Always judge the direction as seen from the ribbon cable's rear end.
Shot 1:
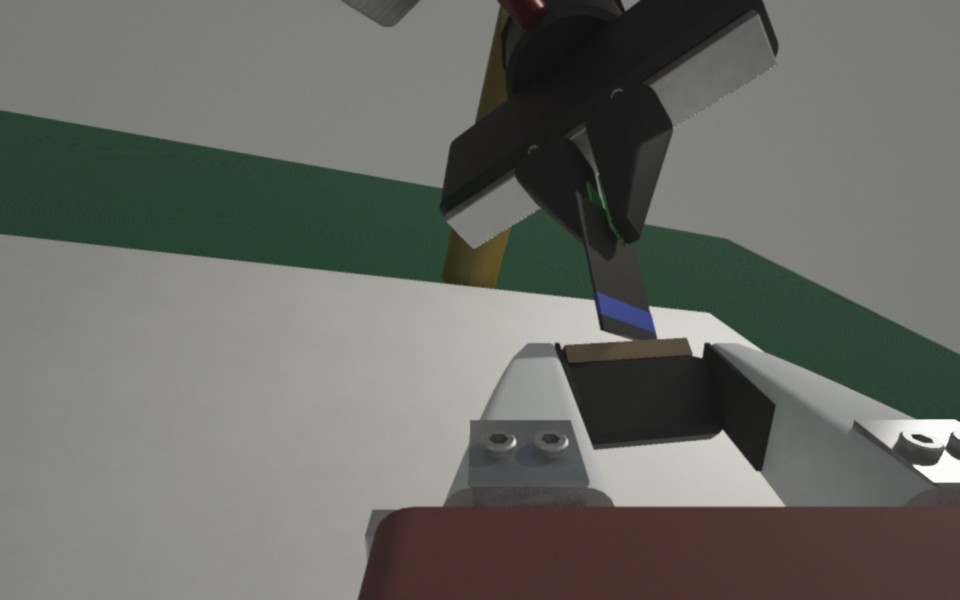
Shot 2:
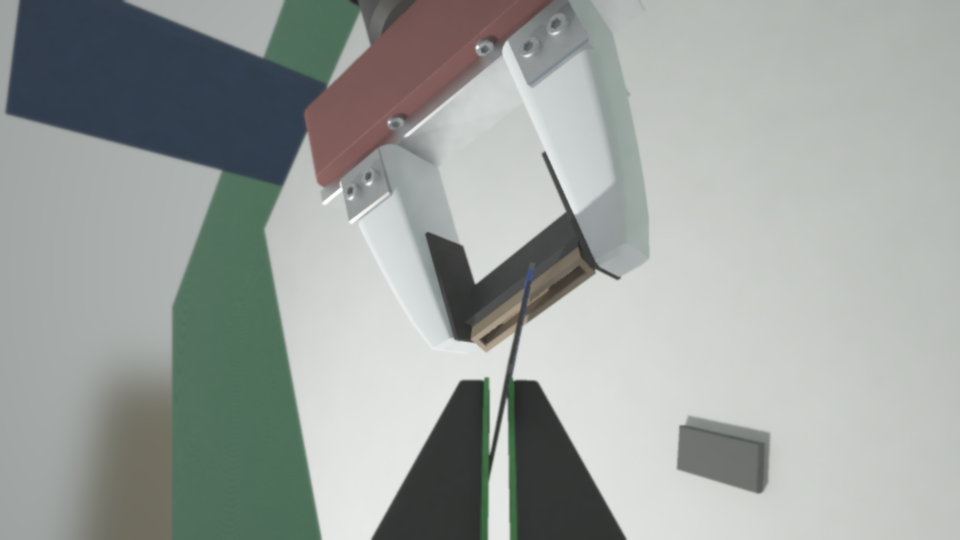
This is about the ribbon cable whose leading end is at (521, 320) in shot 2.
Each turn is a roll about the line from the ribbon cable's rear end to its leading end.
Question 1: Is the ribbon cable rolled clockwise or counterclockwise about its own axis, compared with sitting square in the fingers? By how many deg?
clockwise, 9 deg

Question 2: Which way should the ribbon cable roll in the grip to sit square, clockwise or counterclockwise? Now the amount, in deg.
counterclockwise, 9 deg
